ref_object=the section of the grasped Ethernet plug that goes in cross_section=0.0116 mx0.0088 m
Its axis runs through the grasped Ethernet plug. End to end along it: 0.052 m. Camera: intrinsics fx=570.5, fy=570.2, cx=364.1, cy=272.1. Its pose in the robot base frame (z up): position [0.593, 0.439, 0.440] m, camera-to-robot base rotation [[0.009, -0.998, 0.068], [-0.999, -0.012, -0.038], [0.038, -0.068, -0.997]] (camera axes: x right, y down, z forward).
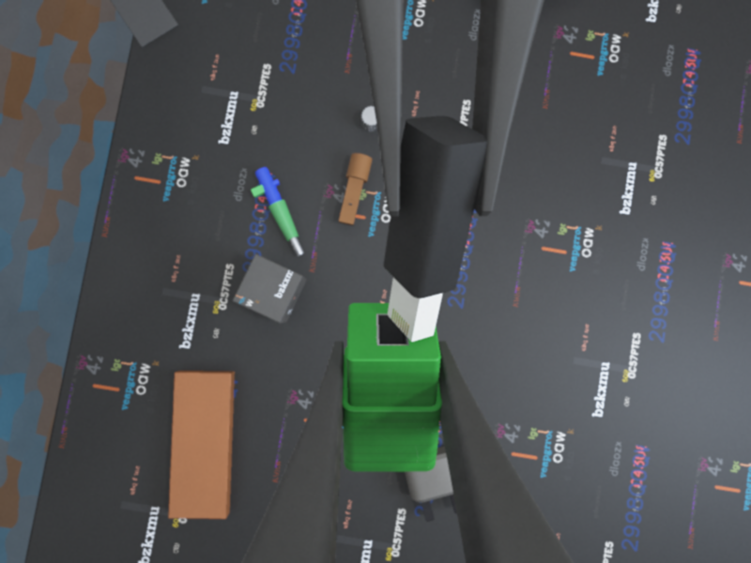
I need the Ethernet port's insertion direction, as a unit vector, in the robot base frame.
[-0.79, -0.03, -0.61]
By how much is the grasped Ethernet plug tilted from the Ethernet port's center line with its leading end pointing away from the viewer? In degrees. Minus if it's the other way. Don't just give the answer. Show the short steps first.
If it were straight, the grasped Ethernet plug would be seen about 51° from end-on
It's seen about 52° from end-on
Its rear end leans 52 - 51 = 1° away from the viewer, so its leading end points toward the viewer
Final answer: -1
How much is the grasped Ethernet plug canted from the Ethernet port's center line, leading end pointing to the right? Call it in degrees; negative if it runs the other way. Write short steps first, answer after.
Leading end at [409, 325]
50 mm back along its center line: [444, 139]
If it were straight, that would be at [420, 138]
The difference has a component of 24.4 px to the right
At about 4.81 px/mm, that's 24.4 / 4.81 = 5.1 mm
Its rear end leans asin(5.1 / 50) = 6° that way, so its leading end points to the left
Final answer: -6
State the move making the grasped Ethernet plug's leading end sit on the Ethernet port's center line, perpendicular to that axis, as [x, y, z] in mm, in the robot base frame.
[0.1, 4.5, -0.4]
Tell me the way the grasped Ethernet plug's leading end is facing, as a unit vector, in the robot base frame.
[-0.79, 0.07, -0.61]
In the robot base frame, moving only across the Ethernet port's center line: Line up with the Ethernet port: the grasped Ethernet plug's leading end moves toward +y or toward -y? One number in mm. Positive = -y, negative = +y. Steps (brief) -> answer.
Move to the right ≈ -4.5 mm, along [-0.04, -0.99, 0.10]
Move away from the viewer ≈ -0.1 mm, along [0.61, -0.11, -0.79]
y: -4.5 × -0.99 + -0.1 × -0.11 = 4.5 mm
Final answer: -4.5
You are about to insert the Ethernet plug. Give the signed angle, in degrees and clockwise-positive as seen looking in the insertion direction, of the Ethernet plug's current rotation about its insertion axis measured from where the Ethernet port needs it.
-29°
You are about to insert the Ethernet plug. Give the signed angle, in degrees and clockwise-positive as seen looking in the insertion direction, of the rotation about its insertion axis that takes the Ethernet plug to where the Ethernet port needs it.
+29°
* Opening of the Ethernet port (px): [392, 329]
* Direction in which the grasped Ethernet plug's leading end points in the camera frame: [-0.10, 0.83, 0.55]
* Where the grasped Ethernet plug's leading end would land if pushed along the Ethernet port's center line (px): [409, 329]
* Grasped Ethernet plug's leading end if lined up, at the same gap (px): [392, 324]
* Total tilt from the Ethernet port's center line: 6°
